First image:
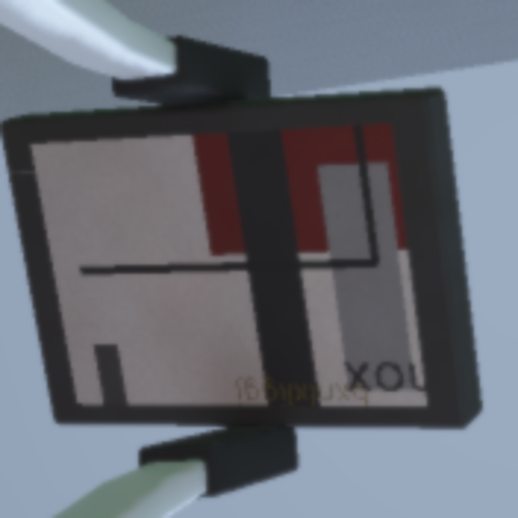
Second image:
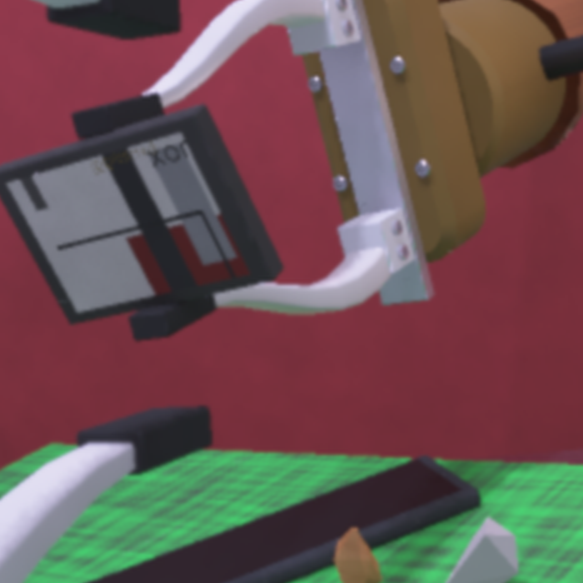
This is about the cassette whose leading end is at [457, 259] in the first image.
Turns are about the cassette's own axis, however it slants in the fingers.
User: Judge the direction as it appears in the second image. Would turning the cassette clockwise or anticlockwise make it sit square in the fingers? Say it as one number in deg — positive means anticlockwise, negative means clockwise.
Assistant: -14

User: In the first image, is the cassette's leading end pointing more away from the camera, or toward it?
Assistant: toward
